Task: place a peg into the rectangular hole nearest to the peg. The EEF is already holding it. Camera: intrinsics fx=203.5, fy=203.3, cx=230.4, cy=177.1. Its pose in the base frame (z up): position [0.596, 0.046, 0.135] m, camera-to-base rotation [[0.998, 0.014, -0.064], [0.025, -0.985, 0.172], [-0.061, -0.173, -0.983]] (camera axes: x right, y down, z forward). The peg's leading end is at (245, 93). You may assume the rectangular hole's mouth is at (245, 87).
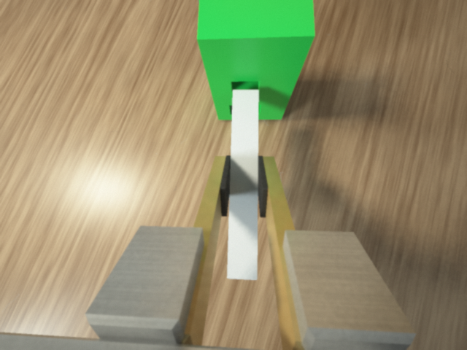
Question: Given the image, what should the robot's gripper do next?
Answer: It's lined up and straight, so push it straight in.
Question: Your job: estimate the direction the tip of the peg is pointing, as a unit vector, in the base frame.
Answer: [0.01, 1.00, 0.00]
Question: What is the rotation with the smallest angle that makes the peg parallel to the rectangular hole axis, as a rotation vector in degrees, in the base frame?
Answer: [0, 0, 0]
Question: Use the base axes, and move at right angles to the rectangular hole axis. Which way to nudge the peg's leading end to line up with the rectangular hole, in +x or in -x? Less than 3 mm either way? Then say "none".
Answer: none
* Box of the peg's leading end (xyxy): [233, 89, 257, 96]
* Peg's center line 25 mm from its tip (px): (244, 139)
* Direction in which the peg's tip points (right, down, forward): [0.03, -0.99, 0.17]
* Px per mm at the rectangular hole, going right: 1.9
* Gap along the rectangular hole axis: 0.0037 m
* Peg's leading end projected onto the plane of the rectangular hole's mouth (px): (245, 86)
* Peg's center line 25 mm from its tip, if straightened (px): (244, 139)
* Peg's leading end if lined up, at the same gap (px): (245, 93)
